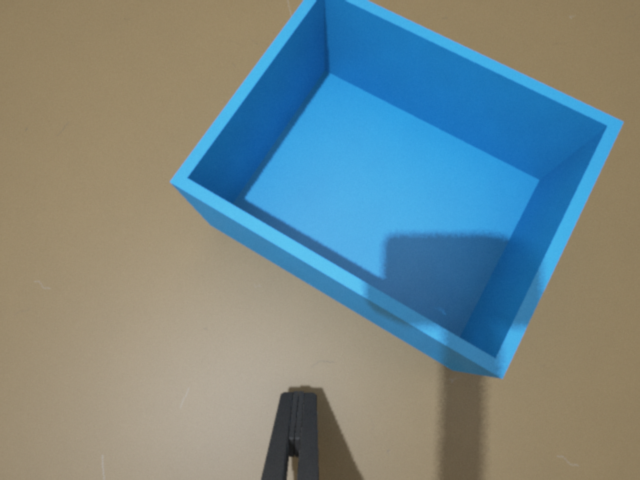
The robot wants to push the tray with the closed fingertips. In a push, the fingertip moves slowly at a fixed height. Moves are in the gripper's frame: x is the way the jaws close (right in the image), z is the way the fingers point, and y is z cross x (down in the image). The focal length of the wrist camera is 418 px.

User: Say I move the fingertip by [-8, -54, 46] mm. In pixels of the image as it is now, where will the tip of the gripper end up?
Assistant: [286, 217]

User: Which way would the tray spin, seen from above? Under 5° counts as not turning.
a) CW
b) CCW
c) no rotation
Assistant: a
